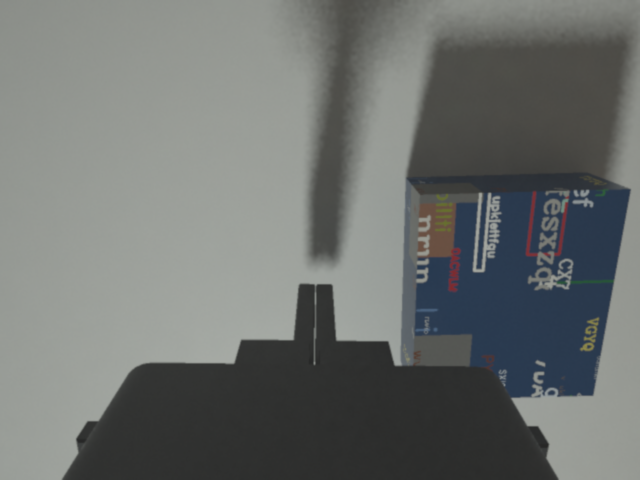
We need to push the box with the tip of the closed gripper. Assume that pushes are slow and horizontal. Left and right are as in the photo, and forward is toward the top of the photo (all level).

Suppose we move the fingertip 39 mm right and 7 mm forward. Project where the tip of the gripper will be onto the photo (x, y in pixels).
[444, 294]

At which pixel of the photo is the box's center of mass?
[499, 286]

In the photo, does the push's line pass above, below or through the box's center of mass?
Through it

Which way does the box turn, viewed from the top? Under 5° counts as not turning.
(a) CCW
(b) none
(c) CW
b

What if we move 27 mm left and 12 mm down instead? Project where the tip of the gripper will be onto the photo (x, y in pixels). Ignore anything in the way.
[232, 298]

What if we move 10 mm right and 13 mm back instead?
[347, 353]

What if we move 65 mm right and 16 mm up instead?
[552, 344]

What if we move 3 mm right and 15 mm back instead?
[325, 358]

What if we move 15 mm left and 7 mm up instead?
[263, 326]

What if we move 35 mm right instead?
[429, 316]
